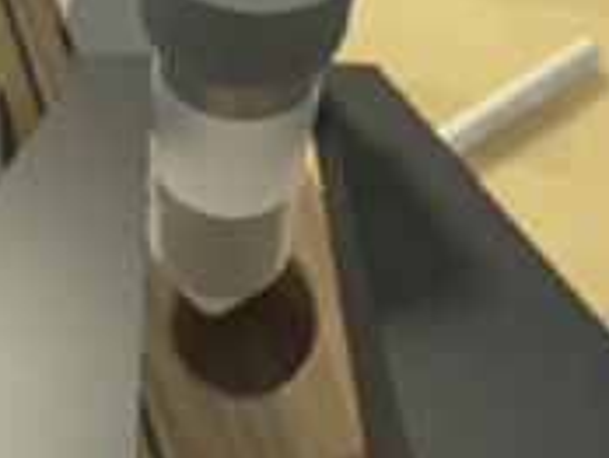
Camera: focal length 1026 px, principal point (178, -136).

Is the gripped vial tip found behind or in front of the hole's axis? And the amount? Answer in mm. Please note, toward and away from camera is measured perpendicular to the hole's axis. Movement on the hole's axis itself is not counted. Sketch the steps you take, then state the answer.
Tip at (212, 297), hole at (244, 315)
Gap along the axis ≈ 7.2 mm
Pushed straight in, it lands at (215, 316)
Its miss has a component of 3.5 px away from the viewer
Scale that way ≈ 6.65 px/mm
Offset = 3.5 / 6.65 = 0.5 mm
=> 0.5 mm behind
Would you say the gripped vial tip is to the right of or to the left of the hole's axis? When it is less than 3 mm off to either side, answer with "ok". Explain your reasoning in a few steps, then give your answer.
Tip at (212, 297), hole at (244, 315)
Gap along the axis ≈ 7.2 mm
Pushed straight in, it lands at (215, 316)
Its miss has a component of 28.5 px to the left
Scale that way ≈ 6.5 px/mm
Offset = 28.5 / 6.5 = 4.4 mm
=> left
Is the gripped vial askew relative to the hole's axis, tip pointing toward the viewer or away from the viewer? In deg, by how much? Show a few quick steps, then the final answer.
Tip at (212, 297)
50 mm back along its center line: (235, 80)
If it were straight, that would be at (183, 126)
The difference has a component of 42.1 px away from the viewer
At about 7.53 px/mm, that's 42.1 / 7.53 = 5.6 mm
Its tail end leans asin(5.6 / 50) = 6° that way, so its tip points toward the viewer
=> 6° toward
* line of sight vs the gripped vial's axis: 29°
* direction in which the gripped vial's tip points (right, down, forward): [-0.03, 0.78, 0.62]
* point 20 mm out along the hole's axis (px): (237, 261)
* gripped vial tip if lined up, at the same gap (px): (242, 297)
